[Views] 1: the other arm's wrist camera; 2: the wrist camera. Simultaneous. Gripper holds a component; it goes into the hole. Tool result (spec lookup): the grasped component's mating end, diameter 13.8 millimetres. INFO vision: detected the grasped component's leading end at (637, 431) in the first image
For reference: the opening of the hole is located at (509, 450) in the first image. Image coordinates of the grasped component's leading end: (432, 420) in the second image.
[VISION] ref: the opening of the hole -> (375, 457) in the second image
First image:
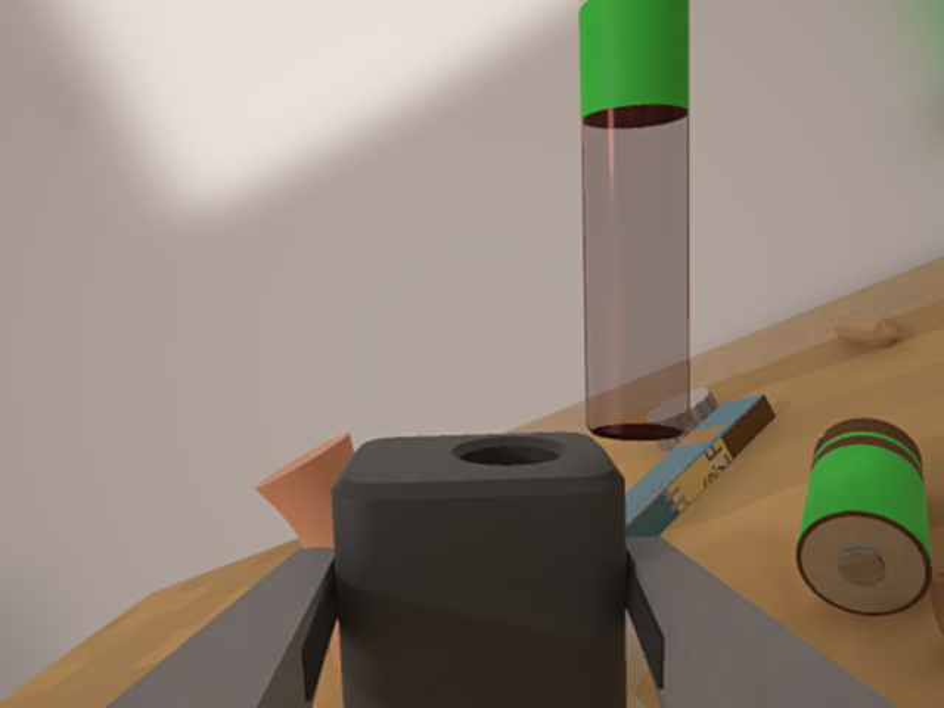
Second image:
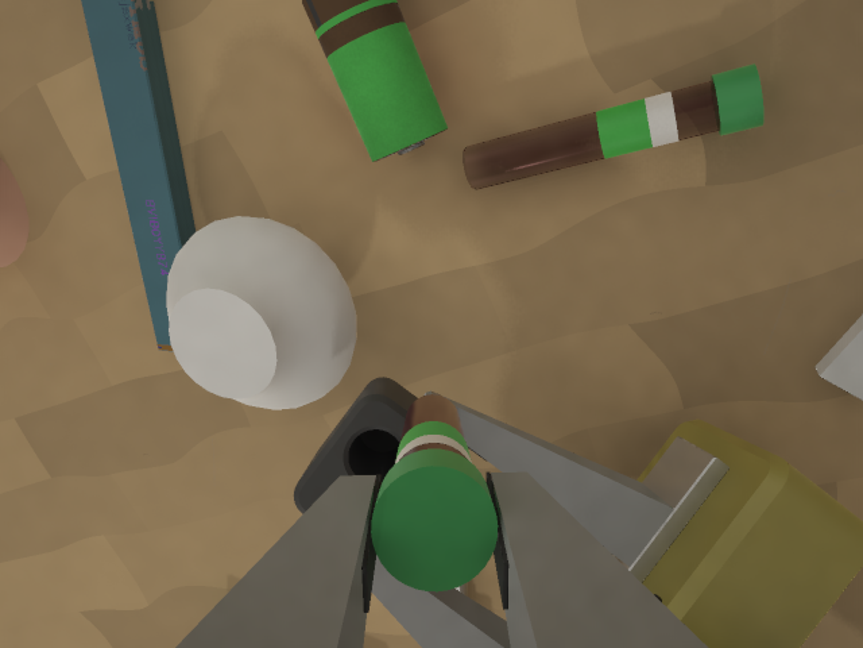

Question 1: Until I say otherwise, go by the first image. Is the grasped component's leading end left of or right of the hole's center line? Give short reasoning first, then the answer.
Tip at (637, 431), hole at (509, 450)
Gap along the axis ≈ 3.4 mm
Pushed straight in, it lands at (637, 456)
Its miss has a component of 127.4 px right
Scale that way ≈ 7.21 px/mm
Offset = 127.4 / 7.21 = 17.7 mm
=> Right
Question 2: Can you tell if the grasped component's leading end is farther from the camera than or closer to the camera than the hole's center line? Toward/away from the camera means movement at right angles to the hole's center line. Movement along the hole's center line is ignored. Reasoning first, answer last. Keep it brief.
The first image: tip at (637, 431), hole at (509, 450)
The second image: tip at (432, 420), hole at (375, 457)
Let g be the gap along the axis, d the offset away from the first image's camera, and s the offset to the right in the first image
s ≈ 17.7 mm
In the first image it looks 2.1 mm out along the axis: 0.97 g + 0.24 d - 0.02 s = 2.1
In the second image it looks 11.9 mm across the axis (right is positive): -0.86 d + 0.51 s = 11.9
Solving: g = 3.4 mm, d = -3.3 mm
=> Closer
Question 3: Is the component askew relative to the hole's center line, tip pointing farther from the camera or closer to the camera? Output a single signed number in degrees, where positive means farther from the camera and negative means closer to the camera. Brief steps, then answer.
Tip at (637, 431)
50 mm back along its center line: (633, 49)
If it were straight, that would be at (636, 45)
The difference has a component of 3.4 px farther from the camera
At about 2.4 px/mm, that's 3.4 / 2.4 = 1.4 mm
Its rear end leans asin(1.4 / 50) = 2° that way, so its tip points closer to the camera
=> -2
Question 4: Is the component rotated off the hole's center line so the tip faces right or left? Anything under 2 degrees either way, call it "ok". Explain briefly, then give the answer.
Tip at (637, 431)
50 mm back along its center line: (633, 49)
If it were straight, that would be at (636, 45)
The difference has a component of 1.6 px left
At about 7.99 px/mm, that's 1.6 / 7.99 = 0.2 mm
Its rear end leans asin(0.2 / 50) = 0° that way
=> ok
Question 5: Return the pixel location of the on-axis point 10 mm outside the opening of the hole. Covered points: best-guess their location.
(507, 381)
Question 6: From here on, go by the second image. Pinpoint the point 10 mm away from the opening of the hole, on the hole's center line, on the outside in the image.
(373, 467)
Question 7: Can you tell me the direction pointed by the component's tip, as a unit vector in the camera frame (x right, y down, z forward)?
[-0.01, -0.03, 1.00]
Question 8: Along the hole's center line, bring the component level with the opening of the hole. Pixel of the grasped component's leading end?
(432, 418)
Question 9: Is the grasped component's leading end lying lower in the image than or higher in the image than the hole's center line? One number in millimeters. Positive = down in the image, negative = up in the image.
-10.2
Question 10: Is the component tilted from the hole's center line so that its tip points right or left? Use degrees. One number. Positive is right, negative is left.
+1
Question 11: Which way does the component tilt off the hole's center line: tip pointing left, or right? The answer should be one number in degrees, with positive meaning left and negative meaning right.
-1
